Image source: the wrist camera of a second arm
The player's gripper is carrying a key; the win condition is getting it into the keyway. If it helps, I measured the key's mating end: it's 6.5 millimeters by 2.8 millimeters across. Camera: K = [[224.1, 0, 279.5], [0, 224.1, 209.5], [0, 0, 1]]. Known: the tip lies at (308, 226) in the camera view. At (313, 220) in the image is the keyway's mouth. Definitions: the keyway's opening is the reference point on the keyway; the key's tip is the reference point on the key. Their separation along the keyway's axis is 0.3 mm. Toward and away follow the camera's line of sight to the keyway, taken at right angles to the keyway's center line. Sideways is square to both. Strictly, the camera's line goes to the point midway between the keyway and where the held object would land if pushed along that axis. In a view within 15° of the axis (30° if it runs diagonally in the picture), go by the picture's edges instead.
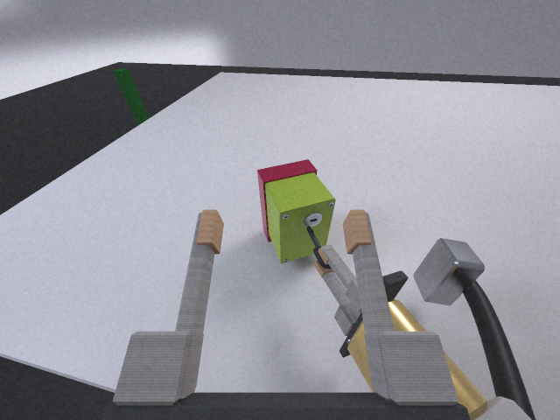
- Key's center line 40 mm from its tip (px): (326, 262)
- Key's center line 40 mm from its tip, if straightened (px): (327, 259)

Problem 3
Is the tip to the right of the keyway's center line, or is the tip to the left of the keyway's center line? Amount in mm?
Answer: Left, 7 mm

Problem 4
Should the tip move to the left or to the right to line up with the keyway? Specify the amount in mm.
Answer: Right, 7 mm

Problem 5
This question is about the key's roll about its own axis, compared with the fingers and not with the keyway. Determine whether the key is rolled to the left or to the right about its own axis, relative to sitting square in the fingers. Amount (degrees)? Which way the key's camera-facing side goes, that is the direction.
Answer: Hard to tell from this view: probably between 21° right and 79° right. I'd look again from closer, or from another side.
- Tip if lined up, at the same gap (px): (313, 220)

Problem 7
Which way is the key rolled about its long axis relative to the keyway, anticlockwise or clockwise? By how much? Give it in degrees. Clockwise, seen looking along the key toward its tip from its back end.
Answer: Unclear from this view: somewhere between 61° clockwise and 3° clockwise. I'd look again from closer, or from another side.
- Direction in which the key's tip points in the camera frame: [-0.33, -0.73, 0.60]

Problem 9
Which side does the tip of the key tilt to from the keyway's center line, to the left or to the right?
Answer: Right

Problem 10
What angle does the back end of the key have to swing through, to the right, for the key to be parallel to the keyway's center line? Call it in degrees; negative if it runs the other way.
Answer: 3
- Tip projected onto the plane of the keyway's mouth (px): (308, 226)

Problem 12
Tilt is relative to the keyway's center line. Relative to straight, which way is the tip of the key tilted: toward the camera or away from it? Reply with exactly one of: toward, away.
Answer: toward

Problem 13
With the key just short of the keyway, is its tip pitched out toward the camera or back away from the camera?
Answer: Out toward the camera

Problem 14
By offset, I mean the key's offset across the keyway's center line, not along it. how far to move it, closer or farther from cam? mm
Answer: closer, 4 mm

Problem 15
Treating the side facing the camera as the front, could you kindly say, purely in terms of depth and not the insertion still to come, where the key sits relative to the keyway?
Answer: Behind it
